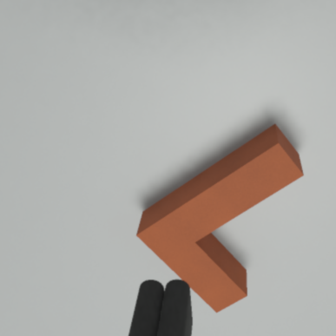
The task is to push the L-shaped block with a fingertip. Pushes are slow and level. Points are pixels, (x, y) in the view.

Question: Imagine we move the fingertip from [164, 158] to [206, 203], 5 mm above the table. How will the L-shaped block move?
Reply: It slides along with almost no turn.
